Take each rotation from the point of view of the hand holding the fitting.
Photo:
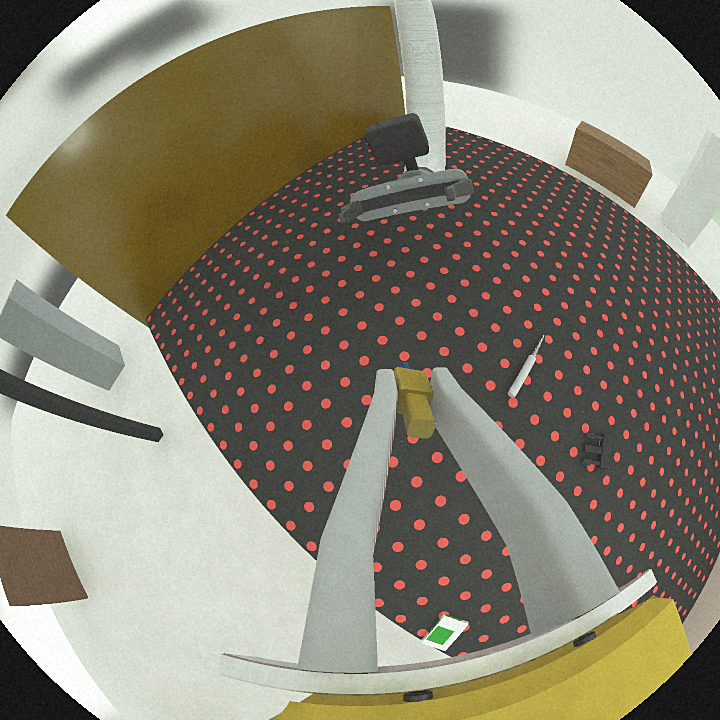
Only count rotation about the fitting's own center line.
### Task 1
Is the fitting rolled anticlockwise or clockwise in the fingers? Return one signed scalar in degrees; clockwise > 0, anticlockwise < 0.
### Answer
11.5
